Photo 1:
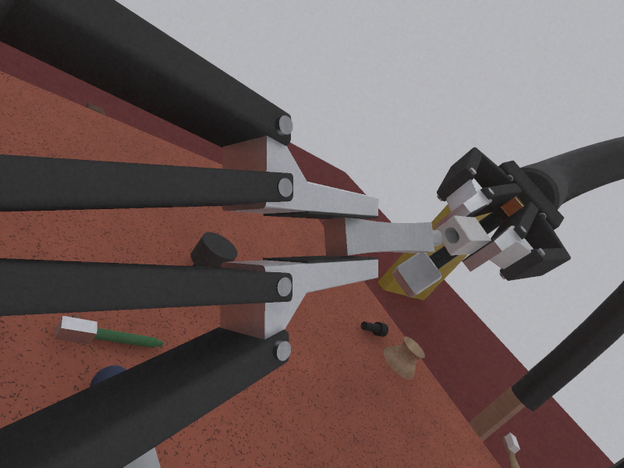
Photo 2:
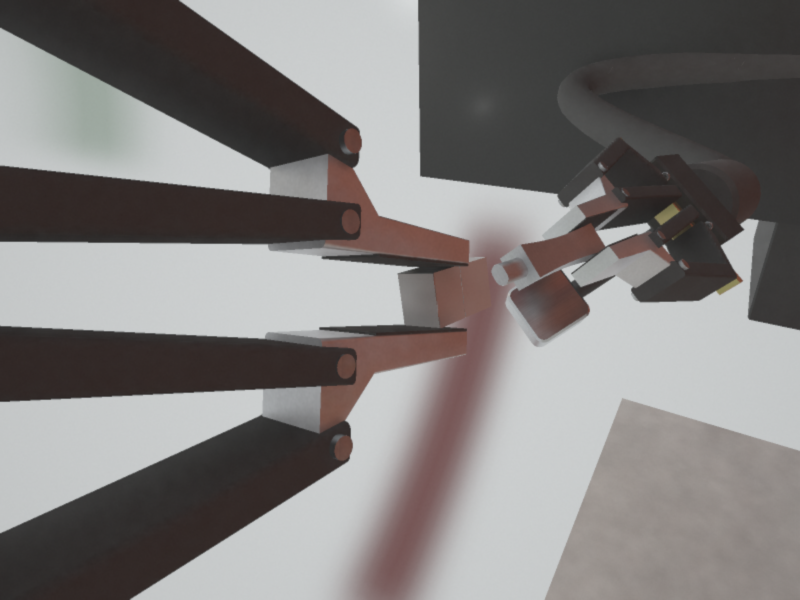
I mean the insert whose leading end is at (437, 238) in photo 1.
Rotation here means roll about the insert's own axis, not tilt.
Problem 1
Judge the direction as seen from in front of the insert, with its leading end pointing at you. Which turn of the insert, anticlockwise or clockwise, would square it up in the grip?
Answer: anticlockwise
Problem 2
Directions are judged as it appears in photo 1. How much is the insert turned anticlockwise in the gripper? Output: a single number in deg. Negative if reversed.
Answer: +6
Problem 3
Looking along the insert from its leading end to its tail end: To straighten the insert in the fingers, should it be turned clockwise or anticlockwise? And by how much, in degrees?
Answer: anticlockwise, 6 deg
